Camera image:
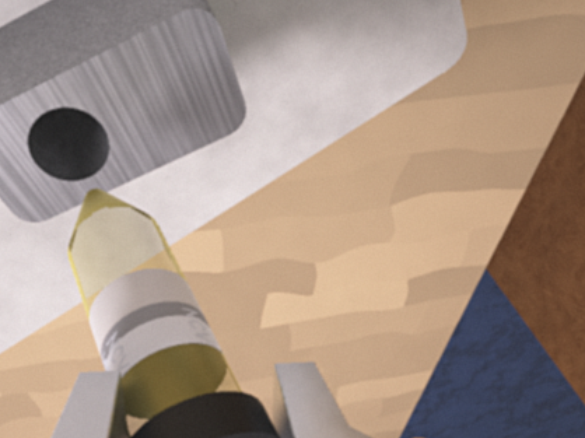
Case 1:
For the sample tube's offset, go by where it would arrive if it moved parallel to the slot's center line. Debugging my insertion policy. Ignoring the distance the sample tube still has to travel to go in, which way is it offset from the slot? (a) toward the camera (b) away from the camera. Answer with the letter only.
a
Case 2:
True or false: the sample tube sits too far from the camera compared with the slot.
False
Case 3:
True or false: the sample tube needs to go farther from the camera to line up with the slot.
True
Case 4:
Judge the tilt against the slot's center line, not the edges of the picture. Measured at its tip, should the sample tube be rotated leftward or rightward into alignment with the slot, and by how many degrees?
Rightward, 9°
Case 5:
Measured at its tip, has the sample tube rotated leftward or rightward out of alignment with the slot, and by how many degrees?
Leftward, 9°
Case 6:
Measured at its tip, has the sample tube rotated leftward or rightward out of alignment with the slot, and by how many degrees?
Leftward, 9°
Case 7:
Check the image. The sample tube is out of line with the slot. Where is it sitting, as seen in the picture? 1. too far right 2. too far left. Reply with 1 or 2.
1
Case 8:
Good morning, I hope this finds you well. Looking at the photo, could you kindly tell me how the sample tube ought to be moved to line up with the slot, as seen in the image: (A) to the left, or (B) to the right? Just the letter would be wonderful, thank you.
A
